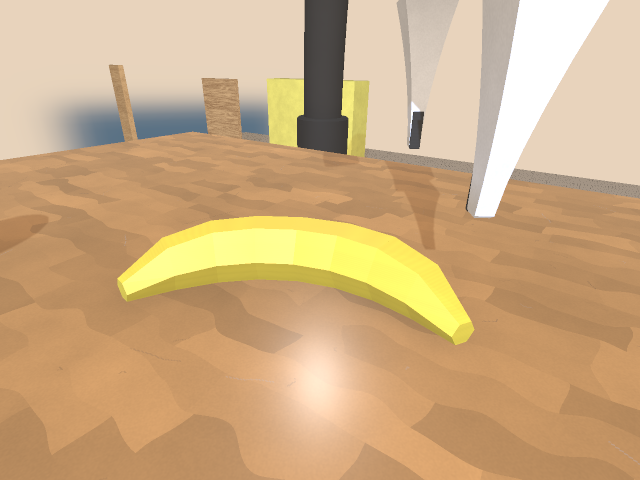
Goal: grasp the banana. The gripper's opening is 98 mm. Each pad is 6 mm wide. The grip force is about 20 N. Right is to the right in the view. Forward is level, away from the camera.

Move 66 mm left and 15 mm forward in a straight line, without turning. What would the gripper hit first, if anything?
Nothing
